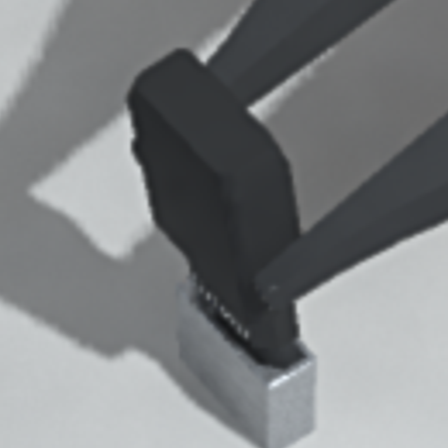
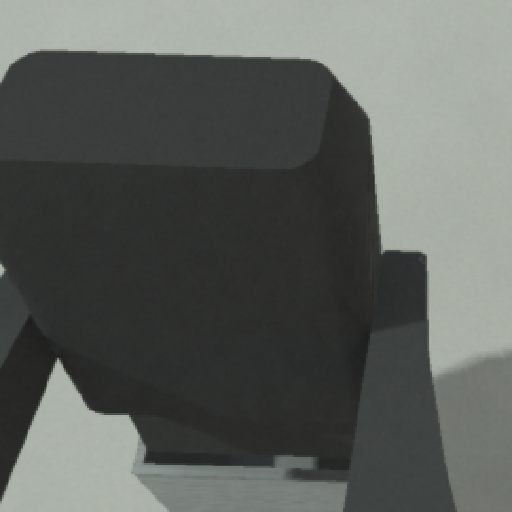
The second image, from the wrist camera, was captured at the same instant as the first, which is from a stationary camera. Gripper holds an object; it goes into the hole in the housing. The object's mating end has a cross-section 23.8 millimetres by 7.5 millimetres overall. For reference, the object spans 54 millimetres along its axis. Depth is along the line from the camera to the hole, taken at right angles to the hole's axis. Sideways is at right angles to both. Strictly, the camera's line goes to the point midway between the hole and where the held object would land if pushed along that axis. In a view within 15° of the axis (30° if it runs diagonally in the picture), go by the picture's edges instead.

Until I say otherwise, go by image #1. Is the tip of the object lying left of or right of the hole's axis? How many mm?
left, 1 mm
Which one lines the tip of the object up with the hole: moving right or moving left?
right
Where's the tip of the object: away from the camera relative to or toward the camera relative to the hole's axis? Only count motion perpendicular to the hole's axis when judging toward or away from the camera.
away
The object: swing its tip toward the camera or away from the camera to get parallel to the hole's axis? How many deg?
toward, 3°
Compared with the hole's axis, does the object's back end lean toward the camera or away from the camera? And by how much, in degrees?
toward, 3°
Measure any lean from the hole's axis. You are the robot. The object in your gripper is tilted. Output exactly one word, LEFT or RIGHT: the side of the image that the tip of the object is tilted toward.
RIGHT
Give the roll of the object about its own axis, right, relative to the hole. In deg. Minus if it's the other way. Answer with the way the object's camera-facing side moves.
0
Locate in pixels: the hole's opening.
(245, 320)
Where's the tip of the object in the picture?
(239, 301)
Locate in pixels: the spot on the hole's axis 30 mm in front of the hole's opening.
(243, 209)
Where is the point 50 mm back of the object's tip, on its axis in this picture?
(206, 126)
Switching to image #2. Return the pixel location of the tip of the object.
(262, 423)
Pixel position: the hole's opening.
(254, 432)
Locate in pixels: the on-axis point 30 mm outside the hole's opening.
(199, 329)
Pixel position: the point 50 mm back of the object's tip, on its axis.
(171, 143)
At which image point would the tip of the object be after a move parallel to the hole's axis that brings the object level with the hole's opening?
(267, 433)
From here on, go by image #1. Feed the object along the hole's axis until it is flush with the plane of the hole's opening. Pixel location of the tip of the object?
(240, 314)
